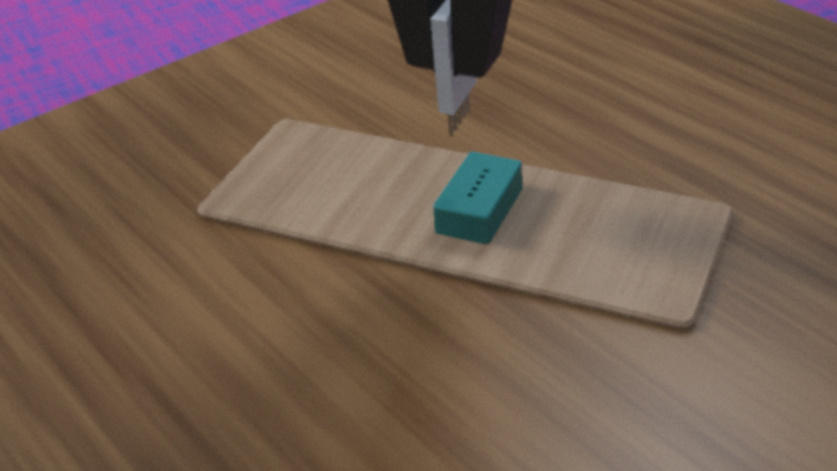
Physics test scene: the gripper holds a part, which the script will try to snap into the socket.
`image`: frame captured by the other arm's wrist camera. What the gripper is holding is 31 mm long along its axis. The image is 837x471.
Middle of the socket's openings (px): [478, 182]
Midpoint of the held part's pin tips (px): [459, 123]
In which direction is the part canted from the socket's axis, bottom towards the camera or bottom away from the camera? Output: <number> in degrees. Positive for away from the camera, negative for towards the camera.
2
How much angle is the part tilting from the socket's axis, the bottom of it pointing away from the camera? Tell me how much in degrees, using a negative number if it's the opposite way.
2
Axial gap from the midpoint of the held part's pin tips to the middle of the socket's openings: 15.7 mm
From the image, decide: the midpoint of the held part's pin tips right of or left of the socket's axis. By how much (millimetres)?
Left, 3.7 mm
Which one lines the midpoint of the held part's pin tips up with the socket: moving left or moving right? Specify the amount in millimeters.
Right, 3.7 mm
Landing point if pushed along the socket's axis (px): [462, 180]
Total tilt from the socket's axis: 3°
